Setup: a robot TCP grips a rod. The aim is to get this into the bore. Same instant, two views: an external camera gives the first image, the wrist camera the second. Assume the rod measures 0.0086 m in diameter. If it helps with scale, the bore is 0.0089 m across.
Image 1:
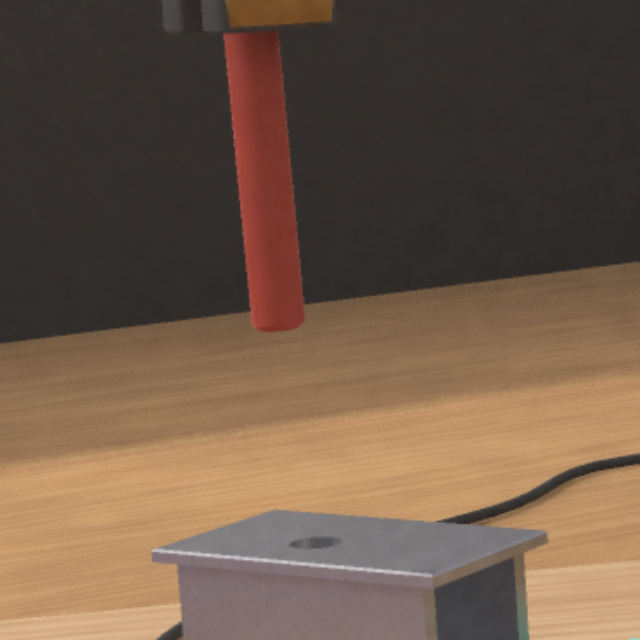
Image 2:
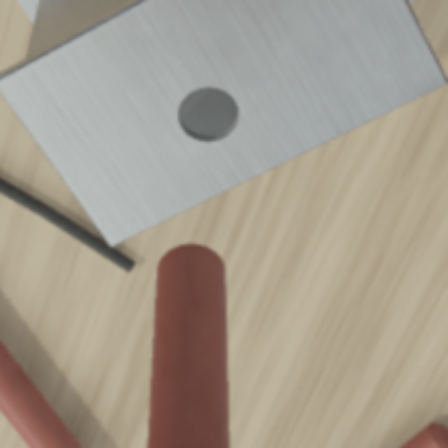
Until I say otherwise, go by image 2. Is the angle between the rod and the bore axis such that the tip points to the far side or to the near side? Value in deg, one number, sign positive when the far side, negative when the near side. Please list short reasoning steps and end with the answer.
If it were straight, the rod would be seen about 35° from end-on
It's seen about 35° from end-on
Its back end leans 35 - 35 = 0°
Answer: 0

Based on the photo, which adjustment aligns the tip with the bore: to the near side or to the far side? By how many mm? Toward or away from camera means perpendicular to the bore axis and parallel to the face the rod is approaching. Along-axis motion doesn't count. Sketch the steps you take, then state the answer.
Image 2: tip at (191, 267), bore at (208, 115)
Image 1: tip at (279, 328), bore at (316, 542)
Let g be the gap along the axis, d the offset away from image 2's camera, and s the offset to the right in image 2
s ≈ -2.6 mm
In image 2 it looks 18.5 mm out along the axis: 0.47 g + 0.88 d + 0.01 s = 18.5
In image 1 it looks 34.7 mm out along the axis: 0.98 g - 0.08 d - 0.19 s = 34.7
Solving: g = 35.1 mm, d = 2.3 mm
Answer: Near side, 2.3 mm
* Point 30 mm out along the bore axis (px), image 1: (302, 360)
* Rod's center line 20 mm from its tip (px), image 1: (267, 204)
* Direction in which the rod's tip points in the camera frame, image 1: [0.08, 0.98, 0.19]
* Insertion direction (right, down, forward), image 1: [0.06, 0.98, 0.19]
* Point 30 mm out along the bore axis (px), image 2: (211, 227)
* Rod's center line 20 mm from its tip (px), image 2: (189, 372)
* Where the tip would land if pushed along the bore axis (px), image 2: (190, 130)
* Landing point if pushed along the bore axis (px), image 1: (296, 542)

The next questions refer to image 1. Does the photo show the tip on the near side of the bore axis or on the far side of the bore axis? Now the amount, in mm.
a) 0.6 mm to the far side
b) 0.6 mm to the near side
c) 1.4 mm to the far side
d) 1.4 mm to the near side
c
